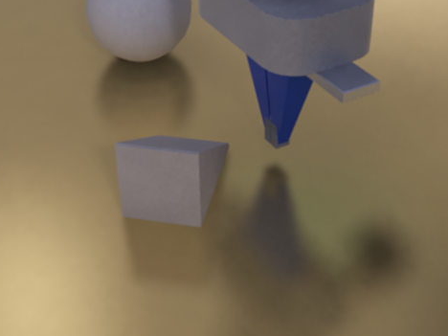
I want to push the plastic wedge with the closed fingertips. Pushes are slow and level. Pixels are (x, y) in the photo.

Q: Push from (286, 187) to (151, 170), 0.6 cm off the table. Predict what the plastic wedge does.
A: It slides, and turns counterclockwise by about 40° (seen from above).
